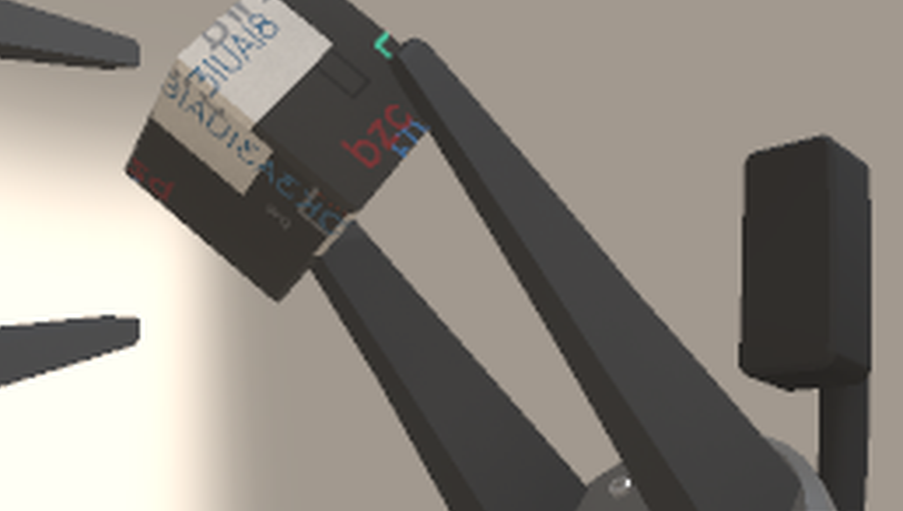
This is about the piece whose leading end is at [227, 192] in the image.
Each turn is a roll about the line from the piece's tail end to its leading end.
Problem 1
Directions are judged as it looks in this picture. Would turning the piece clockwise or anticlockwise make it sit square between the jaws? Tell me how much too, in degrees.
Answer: 22° clockwise
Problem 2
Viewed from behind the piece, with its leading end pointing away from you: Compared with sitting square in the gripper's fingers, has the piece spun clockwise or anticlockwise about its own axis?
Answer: Clockwise
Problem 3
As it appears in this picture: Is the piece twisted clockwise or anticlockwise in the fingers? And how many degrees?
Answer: 22° anticlockwise
